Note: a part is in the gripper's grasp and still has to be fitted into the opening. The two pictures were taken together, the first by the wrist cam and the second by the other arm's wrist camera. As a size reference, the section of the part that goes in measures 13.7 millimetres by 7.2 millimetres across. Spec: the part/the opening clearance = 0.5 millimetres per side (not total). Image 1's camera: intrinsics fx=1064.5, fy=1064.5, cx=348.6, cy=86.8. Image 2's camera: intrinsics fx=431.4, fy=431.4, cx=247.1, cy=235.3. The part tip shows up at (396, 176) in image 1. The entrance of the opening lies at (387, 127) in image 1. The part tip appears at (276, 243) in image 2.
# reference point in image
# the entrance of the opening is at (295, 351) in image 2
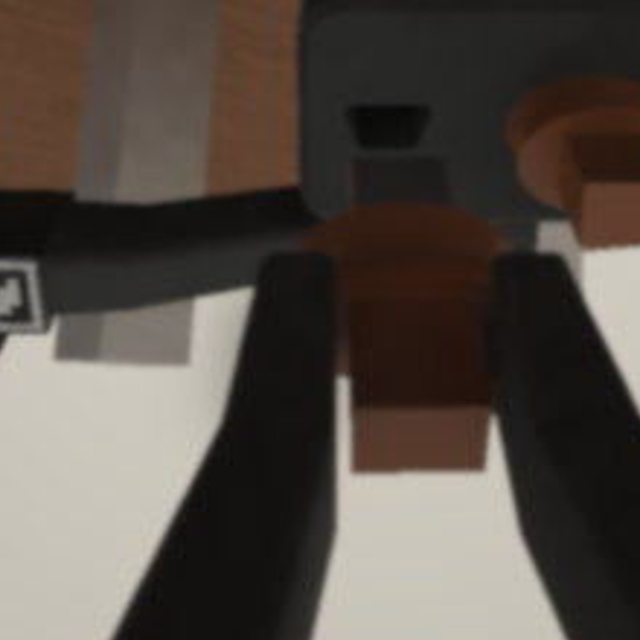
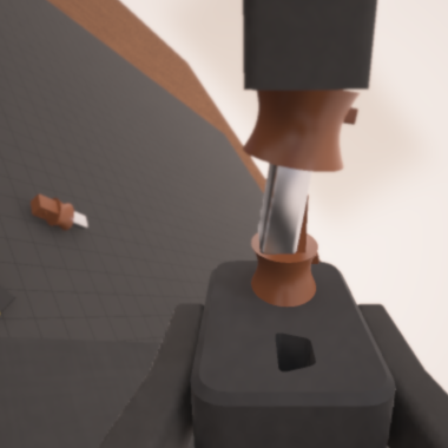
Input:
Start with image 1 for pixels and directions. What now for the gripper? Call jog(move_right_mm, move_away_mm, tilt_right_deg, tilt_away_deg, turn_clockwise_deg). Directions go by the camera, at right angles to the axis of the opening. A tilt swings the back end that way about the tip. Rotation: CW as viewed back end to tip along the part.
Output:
jog(-0.5, 4.7, 1, -8, 0)
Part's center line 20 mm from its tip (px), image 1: (405, 271)
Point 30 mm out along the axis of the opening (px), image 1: (398, 221)
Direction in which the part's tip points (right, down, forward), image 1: [-0.02, -0.54, 0.84]
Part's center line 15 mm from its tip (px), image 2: (289, 170)
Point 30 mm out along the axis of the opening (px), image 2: (300, 222)
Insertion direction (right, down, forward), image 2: [0.00, 0.94, 0.34]
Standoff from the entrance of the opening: 0.0255 m
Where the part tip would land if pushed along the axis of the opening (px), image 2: (273, 351)
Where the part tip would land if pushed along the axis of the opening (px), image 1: (387, 101)

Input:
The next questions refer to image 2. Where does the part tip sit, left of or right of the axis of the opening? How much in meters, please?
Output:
0.0047 m left

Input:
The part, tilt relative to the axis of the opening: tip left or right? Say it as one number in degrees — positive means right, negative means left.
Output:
-8

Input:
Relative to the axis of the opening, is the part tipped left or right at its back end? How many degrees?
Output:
8° right
